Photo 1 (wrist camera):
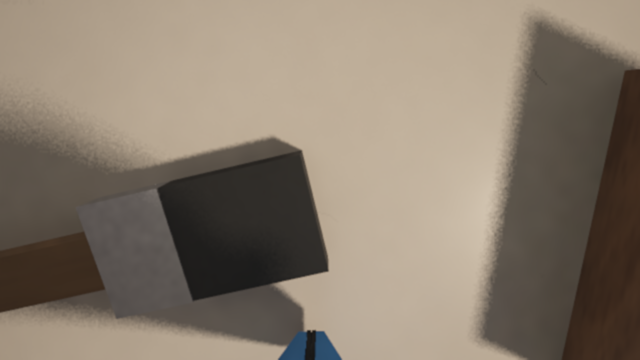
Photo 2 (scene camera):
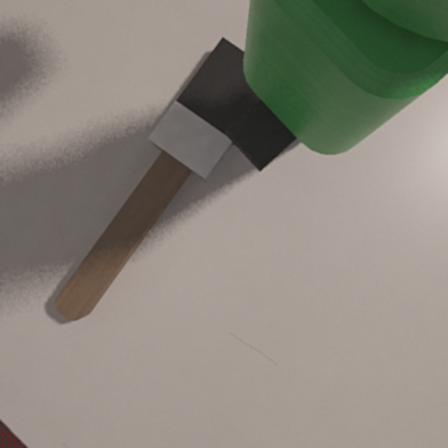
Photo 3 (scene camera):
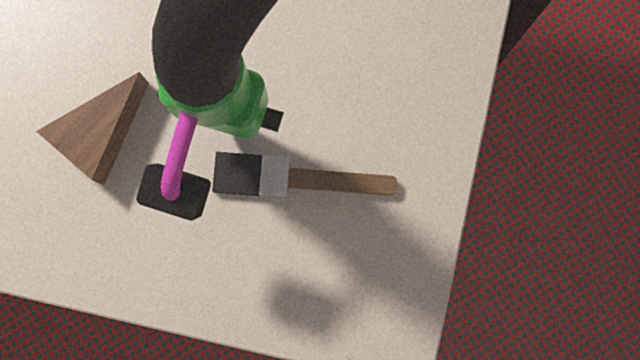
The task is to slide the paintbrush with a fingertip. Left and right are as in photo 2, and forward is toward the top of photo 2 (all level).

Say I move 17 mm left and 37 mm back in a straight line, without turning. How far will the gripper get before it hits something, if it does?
All the way
